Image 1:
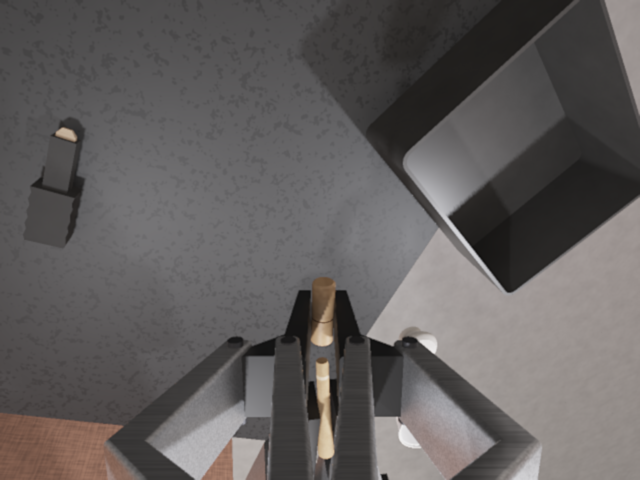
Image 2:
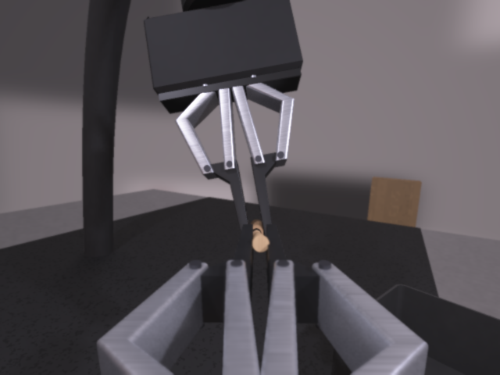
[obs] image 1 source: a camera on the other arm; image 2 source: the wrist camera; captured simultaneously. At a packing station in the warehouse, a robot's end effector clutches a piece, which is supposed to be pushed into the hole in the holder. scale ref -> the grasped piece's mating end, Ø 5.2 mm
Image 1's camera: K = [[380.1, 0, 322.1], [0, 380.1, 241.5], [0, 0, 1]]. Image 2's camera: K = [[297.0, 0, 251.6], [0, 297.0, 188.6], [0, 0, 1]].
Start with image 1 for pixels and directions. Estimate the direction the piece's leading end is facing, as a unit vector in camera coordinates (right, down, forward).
[-0.04, -0.96, -0.29]

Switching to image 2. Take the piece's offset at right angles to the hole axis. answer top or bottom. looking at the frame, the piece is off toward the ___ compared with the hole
top

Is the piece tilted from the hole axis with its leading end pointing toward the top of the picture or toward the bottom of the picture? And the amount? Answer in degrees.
7° down

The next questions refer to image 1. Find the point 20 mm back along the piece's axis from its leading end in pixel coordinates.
(323, 399)

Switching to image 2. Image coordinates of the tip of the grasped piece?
(256, 234)

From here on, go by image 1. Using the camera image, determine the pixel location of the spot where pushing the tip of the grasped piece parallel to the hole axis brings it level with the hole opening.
(322, 340)

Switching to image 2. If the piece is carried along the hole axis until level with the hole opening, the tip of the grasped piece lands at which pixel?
(256, 230)

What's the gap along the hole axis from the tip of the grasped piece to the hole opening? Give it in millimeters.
10.3 mm

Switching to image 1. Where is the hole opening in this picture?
(321, 338)

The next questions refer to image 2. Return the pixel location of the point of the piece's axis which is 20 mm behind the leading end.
(258, 237)

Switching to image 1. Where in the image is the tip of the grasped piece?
(322, 360)

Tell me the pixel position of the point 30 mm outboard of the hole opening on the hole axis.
(319, 393)

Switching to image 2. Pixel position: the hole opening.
(256, 233)

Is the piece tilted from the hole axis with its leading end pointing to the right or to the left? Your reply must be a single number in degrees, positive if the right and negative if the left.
-3

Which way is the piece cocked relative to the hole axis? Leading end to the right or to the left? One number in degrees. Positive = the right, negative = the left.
-3
